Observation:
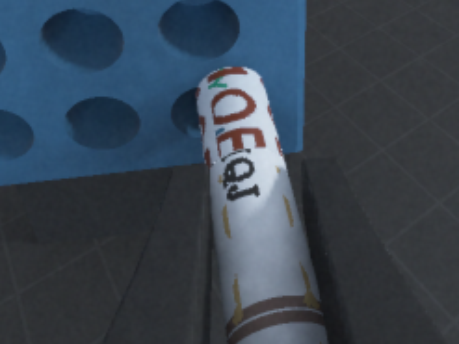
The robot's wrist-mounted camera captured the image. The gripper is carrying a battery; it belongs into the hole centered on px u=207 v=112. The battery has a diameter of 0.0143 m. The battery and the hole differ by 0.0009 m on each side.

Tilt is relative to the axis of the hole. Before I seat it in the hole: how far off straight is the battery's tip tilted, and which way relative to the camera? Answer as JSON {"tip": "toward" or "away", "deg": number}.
{"tip": "toward", "deg": 3}
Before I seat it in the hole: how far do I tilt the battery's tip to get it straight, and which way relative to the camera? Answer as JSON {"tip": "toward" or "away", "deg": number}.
{"tip": "away", "deg": 3}
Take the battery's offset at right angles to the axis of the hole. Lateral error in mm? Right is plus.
5.1 mm
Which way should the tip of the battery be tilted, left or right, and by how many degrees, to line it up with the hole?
Right, 3 degrees
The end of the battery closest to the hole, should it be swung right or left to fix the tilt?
It should be swung right.
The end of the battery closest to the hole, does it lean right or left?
It leans left.
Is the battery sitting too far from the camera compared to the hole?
No
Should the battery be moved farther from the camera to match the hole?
Yes
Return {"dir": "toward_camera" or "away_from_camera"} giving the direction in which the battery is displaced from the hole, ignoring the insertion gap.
{"dir": "toward_camera"}
